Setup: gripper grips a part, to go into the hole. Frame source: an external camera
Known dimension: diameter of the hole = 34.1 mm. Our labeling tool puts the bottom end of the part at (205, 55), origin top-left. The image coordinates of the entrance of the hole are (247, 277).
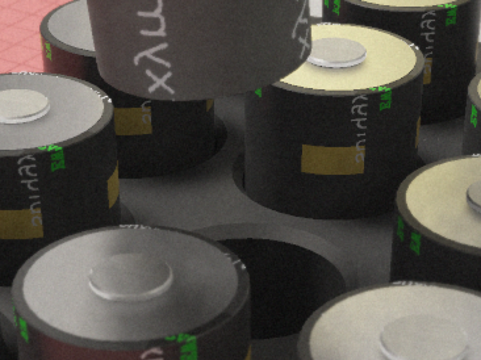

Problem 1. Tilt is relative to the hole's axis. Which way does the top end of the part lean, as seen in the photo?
Left
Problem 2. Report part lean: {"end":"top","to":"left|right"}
{"end":"top","to":"left"}
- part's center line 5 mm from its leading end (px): (201, 24)
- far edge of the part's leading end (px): (205, 15)
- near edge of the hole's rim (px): (249, 332)
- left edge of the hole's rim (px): (147, 278)
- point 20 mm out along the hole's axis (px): (246, 171)
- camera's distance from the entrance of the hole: 24.1 cm
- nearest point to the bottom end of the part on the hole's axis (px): (246, 56)
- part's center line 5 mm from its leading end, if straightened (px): (204, 23)
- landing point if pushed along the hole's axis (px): (210, 276)
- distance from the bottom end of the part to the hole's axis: 6.3 mm
